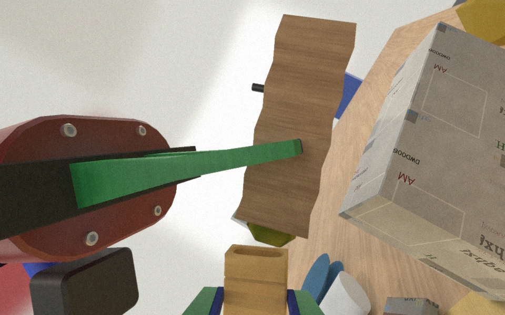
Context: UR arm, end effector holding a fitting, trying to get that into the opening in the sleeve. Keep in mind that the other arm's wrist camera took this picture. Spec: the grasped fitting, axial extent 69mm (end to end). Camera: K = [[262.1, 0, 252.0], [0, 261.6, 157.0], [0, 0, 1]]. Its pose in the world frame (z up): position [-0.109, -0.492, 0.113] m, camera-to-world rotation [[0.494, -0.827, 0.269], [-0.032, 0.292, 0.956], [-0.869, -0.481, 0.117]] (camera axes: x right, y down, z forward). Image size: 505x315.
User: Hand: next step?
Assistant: Tilt the fitting's rear end 11° to the left and 3° further from the camera, pivoting on its tip. Move the fitting 3 mm to the left and 10 mm further from the camera. Then push it straight in.
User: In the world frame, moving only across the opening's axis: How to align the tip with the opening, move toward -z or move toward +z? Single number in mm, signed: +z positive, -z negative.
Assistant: 4
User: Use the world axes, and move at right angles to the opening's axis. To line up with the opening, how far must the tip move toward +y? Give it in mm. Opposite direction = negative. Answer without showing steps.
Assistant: 10
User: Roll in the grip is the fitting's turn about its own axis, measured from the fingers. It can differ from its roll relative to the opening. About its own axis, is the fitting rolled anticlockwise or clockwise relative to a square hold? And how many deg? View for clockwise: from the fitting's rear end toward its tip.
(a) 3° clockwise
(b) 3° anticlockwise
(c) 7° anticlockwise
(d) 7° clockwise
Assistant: c
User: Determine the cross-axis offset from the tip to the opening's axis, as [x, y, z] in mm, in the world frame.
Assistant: [1.2, 9.6, 3.8]
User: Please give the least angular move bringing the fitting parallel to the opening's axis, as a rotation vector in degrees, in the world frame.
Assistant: [-5, -11, 2]
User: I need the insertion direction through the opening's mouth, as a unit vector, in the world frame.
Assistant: [-0.84, 0.29, -0.46]
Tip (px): x=268, y=242
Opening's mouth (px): x=257, y=251
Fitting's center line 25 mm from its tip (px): x=285, y=166
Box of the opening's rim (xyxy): [233, 246, 282, 256]
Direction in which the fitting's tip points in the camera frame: [-0.22, 0.97, 0.05]
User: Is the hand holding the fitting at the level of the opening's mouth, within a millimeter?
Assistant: No
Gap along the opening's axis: 6 mm
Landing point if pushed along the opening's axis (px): x=267, y=262
